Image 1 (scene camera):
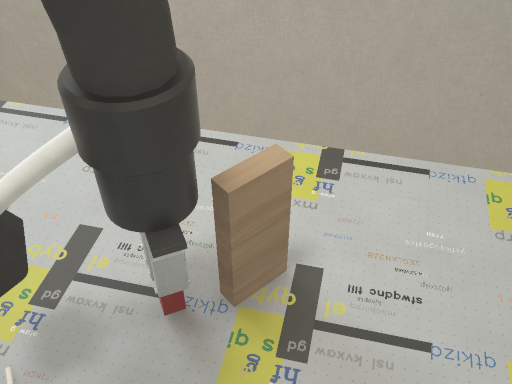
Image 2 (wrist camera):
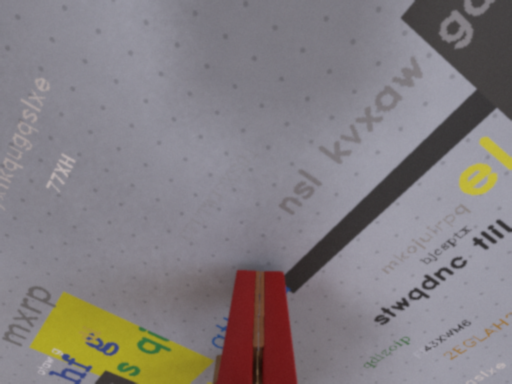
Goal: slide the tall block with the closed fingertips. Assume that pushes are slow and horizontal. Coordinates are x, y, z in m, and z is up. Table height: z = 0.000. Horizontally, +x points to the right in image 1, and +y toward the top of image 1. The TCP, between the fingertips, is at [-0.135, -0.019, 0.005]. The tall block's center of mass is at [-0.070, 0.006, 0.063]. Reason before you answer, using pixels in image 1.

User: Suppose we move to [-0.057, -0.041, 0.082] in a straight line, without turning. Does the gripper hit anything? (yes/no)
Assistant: Path of the gripper's tip: [172, 303] to [273, 265]
Height above the table: 0.005 m to 0.082 m
After 0.048 m, a finger hits the tall block at [214, 220].
Answer: yes
